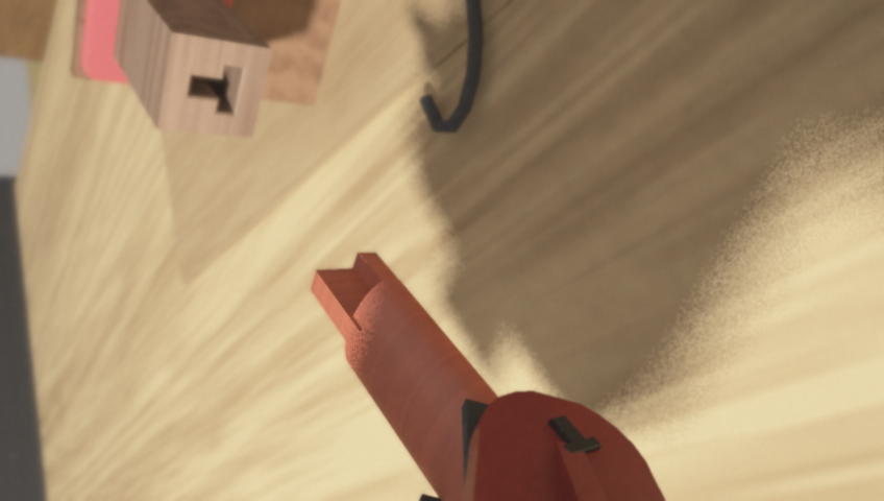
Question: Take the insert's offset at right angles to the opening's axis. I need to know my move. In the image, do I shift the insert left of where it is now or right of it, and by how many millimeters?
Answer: Right of it, 2.2 mm
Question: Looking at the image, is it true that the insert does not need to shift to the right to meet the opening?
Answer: No
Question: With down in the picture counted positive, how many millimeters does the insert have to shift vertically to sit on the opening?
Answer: -2.4 mm
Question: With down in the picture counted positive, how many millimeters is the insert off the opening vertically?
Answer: 2.4 mm
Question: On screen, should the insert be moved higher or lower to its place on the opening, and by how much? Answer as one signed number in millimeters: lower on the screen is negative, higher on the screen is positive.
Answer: +2.4 mm
